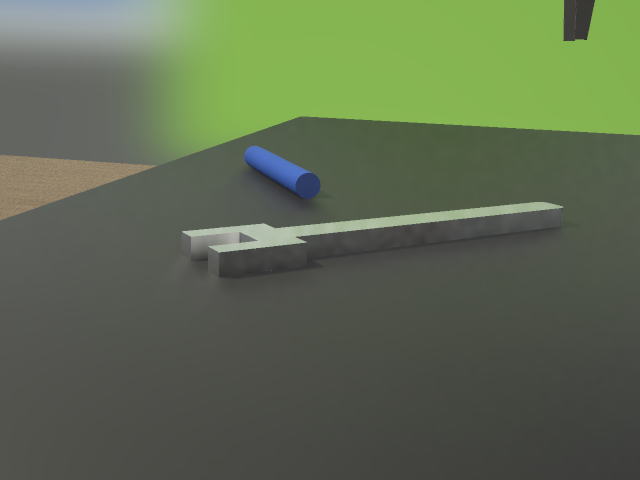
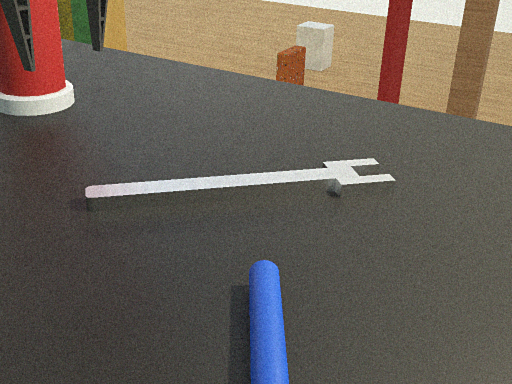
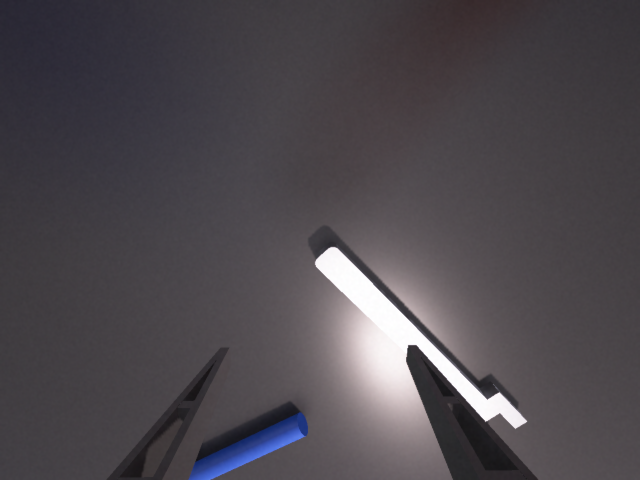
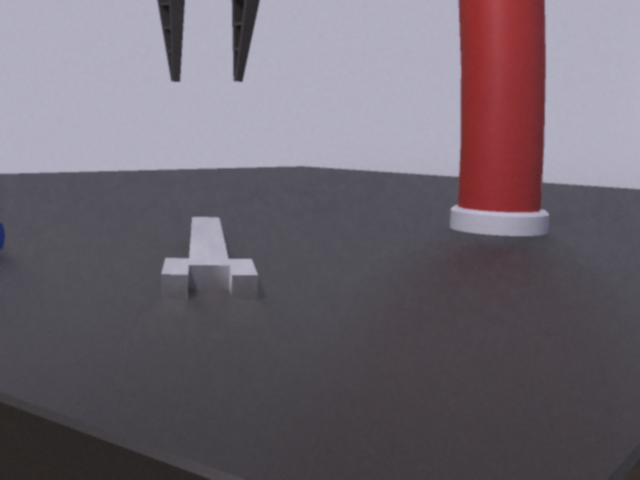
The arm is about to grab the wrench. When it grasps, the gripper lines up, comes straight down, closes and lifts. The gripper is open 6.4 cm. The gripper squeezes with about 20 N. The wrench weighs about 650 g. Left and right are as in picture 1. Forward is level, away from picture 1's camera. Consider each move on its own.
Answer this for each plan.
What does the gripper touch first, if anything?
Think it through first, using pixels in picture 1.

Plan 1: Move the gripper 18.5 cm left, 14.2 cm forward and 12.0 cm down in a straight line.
Path of the gripper's tip: (574, 40) to (293, 176)
Height above the table: 12.2 cm to 0.2 cm
After 23.7 cm, a finger hits the rod at (301, 171).
Answer: The rod

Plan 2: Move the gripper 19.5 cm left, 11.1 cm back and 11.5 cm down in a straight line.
Path of the gripper's tip: (574, 40) to (261, 241)
Height above the table: 12.2 cm to 0.6 cm
After 23.9 cm, a finger hits the wrench at (257, 242).
Answer: The wrench

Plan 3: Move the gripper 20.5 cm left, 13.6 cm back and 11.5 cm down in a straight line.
Path of the gripper's tip: (574, 40) to (237, 251)
Height above the table: 12.2 cm to 0.7 cm
After 26.0 cm, a finger hits the wrench at (264, 225).
Answer: The wrench
